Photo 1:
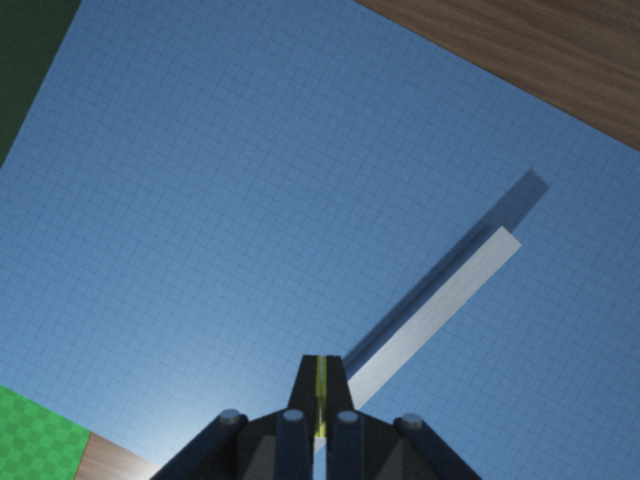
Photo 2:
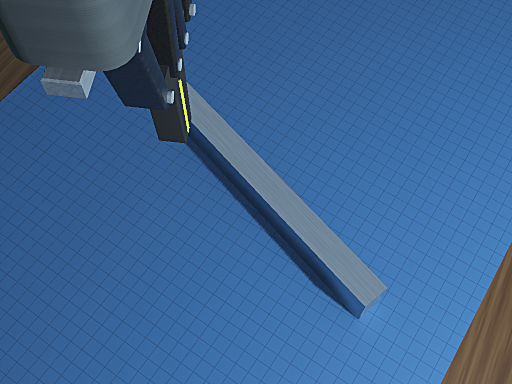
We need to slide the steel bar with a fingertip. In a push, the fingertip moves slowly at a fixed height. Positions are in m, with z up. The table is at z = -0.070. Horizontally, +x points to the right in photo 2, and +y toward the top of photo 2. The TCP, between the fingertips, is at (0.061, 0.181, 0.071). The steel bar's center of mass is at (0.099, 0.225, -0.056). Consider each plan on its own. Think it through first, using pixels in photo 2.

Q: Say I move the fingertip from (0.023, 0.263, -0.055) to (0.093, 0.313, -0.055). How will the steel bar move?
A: Center of mass: (256, 182)
Path: (151, 134) to (249, 80)
Looking along the push, its line passes 0.075 m left of the center of mass.
Pushing on the left turns it clockwise.
Answer: It slides, and turns clockwise by about 30° (seen from above).

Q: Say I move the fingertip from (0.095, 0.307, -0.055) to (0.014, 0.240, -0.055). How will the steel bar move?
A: Center of mass: (256, 182)
Path: (251, 86) to (135, 162)
Looking along the push, its line passes 0.066 m right of the center of mass.
Pushing on the right turns it counterclockwise.
Answer: It slides, and turns counterclockwise by about 30° (seen from above).

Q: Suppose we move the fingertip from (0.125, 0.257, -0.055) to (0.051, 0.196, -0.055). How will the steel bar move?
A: Center of mass: (256, 182)
Path: (293, 142) to (184, 220)
Looking along the push, its line passes 0.008 m right of the center of mass.
Pushing on the right turns it counterclockwise.
Answer: It slides, and turns counterclockwise by about 35° (seen from above).

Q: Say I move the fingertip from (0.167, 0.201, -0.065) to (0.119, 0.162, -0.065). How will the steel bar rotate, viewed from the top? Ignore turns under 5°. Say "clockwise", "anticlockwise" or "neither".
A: Center of mass: (256, 182)
Path: (356, 219) to (288, 274)
Looking along the push, its line passes 0.062 m left of the center of mass.
Pushing on the left turns it clockwise.
Answer: clockwise

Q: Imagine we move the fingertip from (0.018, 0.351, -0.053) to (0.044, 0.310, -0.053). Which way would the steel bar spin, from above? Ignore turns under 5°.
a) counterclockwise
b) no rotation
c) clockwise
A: Center of mass: (256, 182)
Path: (154, 40) to (184, 81)
The line of the push goes through the center of mass.
That leaves almost no lever to turn it.
Answer: b

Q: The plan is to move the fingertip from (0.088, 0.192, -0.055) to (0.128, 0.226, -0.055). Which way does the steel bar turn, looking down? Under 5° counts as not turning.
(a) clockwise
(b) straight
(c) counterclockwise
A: Center of mass: (256, 182)
Path: (241, 224) to (299, 180)
Looking along the push, its line passes 0.018 m right of the center of mass.
Pushing on the right turns it counterclockwise.
Answer: c
